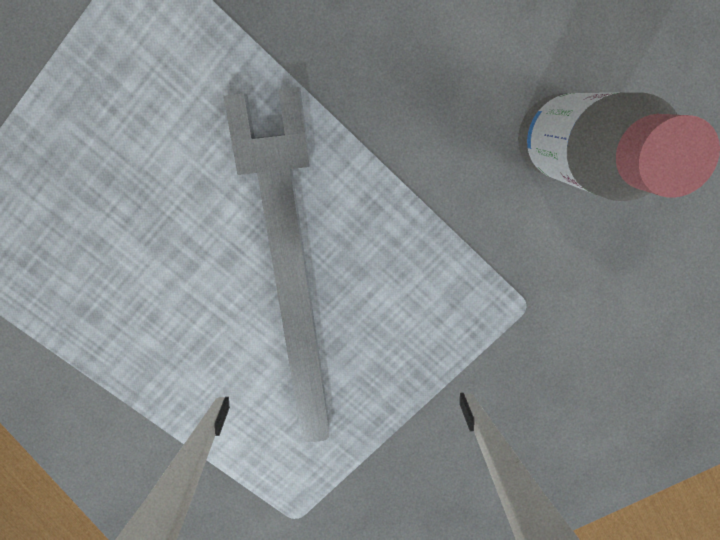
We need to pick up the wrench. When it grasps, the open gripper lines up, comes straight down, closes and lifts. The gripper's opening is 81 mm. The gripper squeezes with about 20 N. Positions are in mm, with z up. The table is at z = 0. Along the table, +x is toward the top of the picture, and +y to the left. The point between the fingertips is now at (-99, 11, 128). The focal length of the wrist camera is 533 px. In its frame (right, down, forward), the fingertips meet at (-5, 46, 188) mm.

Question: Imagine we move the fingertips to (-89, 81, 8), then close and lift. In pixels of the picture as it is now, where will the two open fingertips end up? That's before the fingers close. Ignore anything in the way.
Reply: (144, 270) and (290, 269)

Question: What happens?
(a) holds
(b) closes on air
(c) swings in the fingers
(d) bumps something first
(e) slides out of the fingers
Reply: d

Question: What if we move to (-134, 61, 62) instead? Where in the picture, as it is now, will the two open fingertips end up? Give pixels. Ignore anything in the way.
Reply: (157, 392) and (324, 389)

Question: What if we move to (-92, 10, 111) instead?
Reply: (239, 362) and (452, 359)

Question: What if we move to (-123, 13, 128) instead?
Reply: (227, 461) and (448, 457)

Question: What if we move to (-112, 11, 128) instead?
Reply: (232, 434) and (457, 430)

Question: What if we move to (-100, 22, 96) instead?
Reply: (217, 363) and (415, 361)

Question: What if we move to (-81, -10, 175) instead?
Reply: (269, 439) and (580, 433)

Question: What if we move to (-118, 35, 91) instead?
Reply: (192, 394) and (381, 392)

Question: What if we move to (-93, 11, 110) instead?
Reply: (238, 361) and (450, 358)
